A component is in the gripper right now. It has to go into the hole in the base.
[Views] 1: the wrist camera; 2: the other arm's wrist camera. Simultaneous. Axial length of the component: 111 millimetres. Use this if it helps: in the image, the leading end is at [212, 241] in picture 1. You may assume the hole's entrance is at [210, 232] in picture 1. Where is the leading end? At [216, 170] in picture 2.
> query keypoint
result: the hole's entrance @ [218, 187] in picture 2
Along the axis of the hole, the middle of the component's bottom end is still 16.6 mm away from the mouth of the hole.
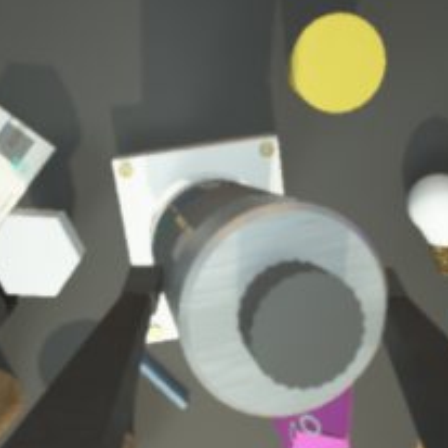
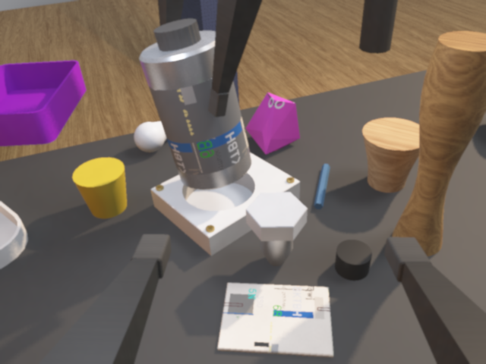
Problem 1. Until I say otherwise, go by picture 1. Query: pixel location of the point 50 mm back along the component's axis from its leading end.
[241, 267]

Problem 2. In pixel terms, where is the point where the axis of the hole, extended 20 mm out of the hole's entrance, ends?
[213, 244]

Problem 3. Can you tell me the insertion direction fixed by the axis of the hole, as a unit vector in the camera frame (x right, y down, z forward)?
[-0.06, -0.21, 0.97]

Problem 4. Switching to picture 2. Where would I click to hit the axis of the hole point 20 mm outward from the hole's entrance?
[216, 166]

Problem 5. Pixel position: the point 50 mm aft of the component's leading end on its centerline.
[199, 111]

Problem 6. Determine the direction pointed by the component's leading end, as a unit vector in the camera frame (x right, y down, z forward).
[0.21, 0.82, 0.53]

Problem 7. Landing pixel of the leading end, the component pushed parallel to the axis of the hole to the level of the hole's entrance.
[218, 187]

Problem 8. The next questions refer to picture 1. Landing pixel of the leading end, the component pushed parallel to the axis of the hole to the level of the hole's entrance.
[210, 231]

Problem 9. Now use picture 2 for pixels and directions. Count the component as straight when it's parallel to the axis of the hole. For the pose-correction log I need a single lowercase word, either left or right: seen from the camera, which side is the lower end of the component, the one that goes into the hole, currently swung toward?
right

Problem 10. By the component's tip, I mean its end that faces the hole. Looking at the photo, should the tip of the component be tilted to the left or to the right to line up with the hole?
To the left.

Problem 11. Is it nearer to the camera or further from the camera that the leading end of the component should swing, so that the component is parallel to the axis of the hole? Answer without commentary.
further

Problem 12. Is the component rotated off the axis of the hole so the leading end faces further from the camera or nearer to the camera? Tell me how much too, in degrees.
nearer, 5°

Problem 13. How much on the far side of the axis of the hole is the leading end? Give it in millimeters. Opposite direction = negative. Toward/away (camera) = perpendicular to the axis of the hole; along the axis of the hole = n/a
-0.2

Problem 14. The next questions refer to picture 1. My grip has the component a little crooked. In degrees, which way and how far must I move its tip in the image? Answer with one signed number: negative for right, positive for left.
-9°

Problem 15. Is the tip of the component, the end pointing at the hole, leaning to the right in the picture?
No
